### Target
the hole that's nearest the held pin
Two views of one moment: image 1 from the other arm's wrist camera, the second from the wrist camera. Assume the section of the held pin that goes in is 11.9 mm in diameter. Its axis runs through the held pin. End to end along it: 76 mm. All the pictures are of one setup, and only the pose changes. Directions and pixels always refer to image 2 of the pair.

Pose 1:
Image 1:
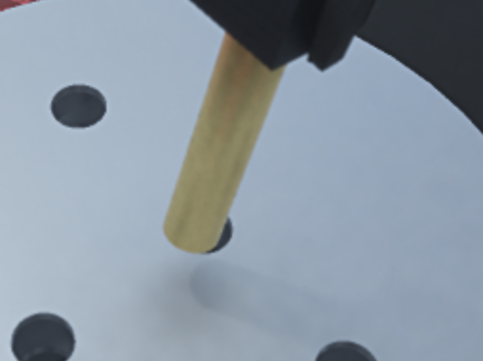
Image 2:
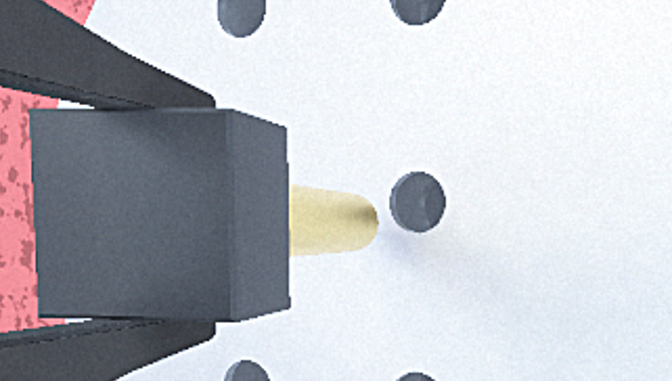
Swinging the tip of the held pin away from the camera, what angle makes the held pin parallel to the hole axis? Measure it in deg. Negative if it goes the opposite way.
-12

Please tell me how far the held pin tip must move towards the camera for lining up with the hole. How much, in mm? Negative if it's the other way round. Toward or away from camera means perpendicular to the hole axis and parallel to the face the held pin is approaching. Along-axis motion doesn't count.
8.7
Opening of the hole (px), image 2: [417, 202]
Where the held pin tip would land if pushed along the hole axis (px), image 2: [379, 223]

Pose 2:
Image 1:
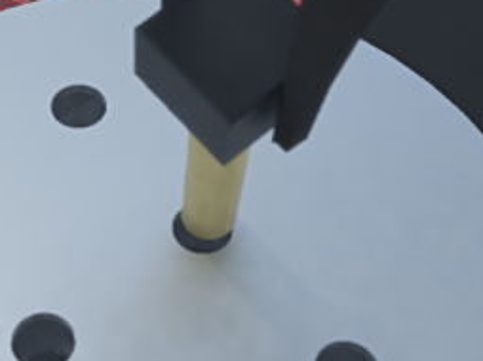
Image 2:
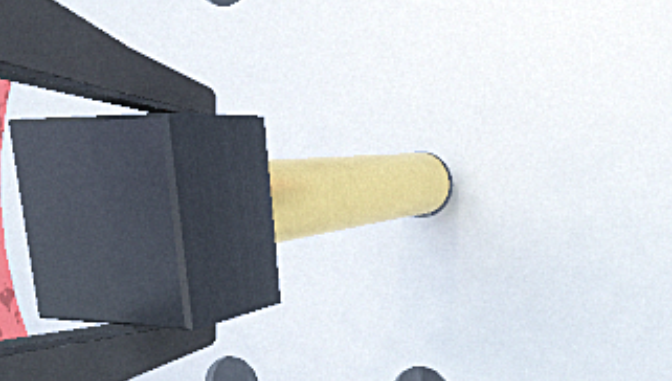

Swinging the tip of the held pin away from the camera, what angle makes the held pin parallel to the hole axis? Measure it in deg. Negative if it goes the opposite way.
7

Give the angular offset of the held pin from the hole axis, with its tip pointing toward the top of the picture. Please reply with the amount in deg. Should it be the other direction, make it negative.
9

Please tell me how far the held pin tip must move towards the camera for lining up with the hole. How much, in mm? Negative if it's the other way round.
-1.7
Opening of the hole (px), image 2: [421, 184]
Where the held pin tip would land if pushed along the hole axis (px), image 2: [429, 183]

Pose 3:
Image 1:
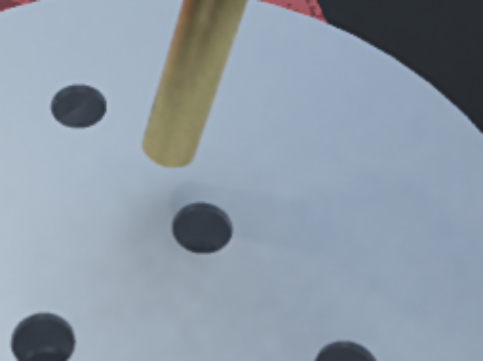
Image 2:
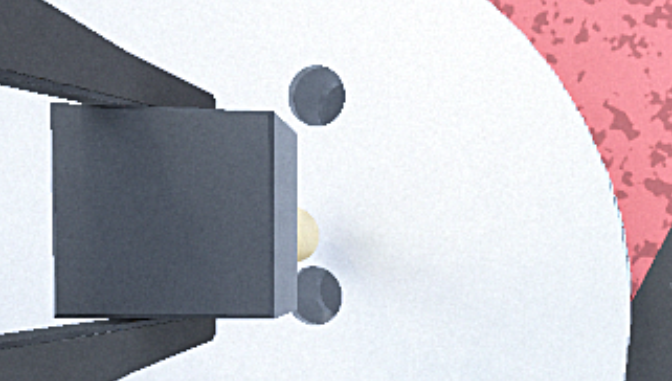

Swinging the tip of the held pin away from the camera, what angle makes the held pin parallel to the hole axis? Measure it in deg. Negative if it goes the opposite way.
-16

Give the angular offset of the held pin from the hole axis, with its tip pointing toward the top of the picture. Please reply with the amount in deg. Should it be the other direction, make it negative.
0

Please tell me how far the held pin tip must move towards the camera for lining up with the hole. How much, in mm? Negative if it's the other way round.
-2.0
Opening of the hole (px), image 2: [313, 295]
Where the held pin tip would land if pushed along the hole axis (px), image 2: [316, 235]
